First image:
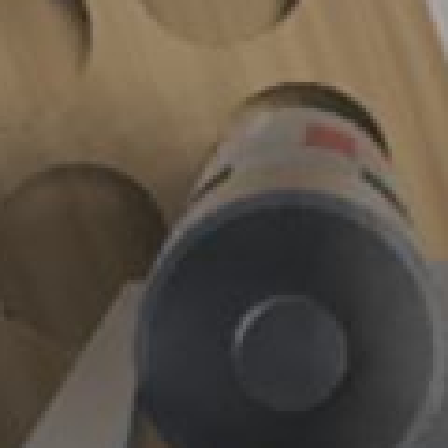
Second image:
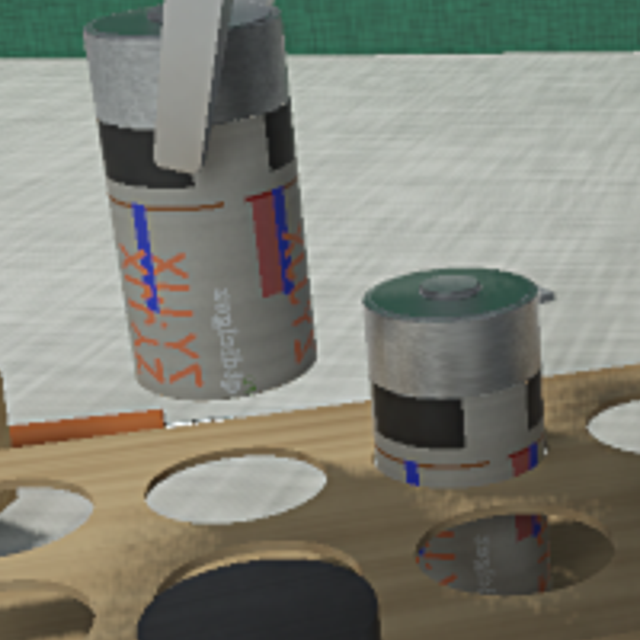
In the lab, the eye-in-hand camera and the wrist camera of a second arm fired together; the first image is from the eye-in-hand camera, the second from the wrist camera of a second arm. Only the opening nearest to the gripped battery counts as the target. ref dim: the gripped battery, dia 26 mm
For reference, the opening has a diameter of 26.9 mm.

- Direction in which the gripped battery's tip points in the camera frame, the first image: [0.00, 0.01, 1.00]
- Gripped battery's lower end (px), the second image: (227, 365)
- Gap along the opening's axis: 18.8 mm

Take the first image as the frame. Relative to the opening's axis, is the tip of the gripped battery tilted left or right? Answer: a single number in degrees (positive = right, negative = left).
2.3

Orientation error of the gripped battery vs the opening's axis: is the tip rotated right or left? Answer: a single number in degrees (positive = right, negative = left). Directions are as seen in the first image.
2.3

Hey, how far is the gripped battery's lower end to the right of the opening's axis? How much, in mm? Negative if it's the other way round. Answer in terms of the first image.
-0.6

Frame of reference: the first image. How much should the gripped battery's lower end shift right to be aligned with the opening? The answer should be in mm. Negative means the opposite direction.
0.6
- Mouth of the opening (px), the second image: (236, 483)
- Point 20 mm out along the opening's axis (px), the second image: (221, 356)
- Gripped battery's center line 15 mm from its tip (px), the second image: (214, 267)
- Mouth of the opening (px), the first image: (299, 173)
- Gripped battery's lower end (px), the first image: (299, 208)
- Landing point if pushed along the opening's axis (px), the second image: (241, 484)
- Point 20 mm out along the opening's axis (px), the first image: (304, 204)
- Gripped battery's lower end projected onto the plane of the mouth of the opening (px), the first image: (295, 179)
